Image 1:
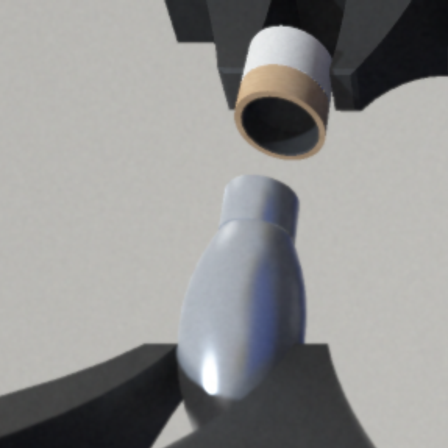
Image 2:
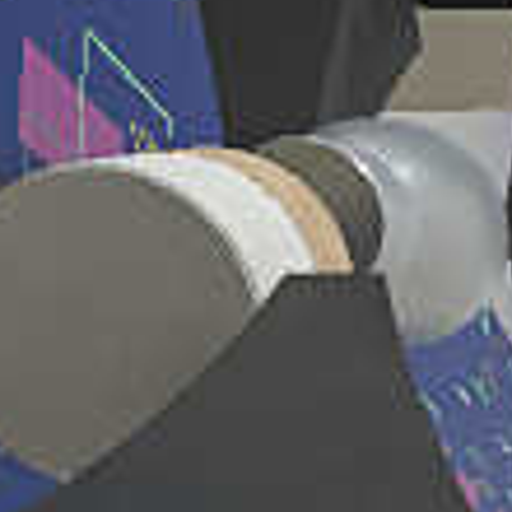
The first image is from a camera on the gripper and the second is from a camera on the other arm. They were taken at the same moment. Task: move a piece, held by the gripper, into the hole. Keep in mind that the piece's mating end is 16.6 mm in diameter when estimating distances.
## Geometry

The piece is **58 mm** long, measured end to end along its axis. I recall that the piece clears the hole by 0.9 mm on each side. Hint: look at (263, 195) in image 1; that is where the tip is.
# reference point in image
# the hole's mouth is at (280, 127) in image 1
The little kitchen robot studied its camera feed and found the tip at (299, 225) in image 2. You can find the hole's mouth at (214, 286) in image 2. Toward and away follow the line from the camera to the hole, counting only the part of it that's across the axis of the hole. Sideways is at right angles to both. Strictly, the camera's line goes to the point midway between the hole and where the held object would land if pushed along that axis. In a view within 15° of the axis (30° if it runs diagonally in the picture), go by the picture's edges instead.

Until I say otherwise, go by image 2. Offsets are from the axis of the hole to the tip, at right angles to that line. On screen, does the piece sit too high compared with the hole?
Yes
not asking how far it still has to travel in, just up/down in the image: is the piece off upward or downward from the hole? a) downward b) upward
b
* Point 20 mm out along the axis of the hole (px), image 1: (269, 188)
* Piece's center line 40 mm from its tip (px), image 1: (240, 355)
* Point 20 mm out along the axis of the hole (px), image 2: (286, 260)
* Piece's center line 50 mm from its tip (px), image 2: (422, 238)
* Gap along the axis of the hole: 24.9 mm
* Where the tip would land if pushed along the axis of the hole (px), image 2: (211, 251)
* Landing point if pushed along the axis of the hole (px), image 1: (278, 118)
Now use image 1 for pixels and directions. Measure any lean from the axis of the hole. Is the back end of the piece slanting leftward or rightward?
It slants rightward.
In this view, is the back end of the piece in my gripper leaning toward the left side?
No
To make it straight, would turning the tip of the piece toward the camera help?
No
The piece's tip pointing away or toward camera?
toward
